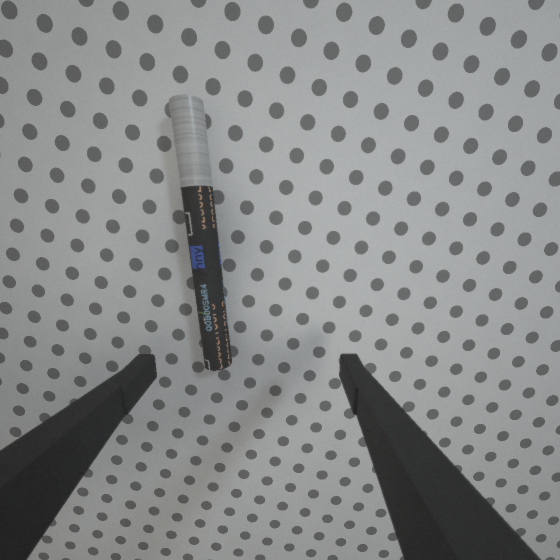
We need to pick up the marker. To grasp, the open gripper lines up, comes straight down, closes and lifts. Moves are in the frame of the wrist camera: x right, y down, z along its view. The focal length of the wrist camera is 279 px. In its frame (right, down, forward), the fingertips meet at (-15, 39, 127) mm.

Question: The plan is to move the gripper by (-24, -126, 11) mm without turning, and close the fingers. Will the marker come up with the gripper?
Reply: Yes

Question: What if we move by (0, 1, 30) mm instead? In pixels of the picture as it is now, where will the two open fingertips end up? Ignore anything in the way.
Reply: (180, 351) and (327, 350)

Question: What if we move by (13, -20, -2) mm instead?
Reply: (183, 322) and (369, 321)

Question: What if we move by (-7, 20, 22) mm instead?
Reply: (162, 391) and (318, 391)

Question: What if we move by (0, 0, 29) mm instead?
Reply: (179, 349) and (328, 349)

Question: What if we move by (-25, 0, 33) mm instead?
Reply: (137, 347) and (282, 347)

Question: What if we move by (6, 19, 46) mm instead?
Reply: (198, 373) and (332, 373)

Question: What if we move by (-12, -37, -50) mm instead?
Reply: (33, 287) and (335, 286)

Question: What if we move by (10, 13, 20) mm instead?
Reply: (192, 378) and (350, 378)
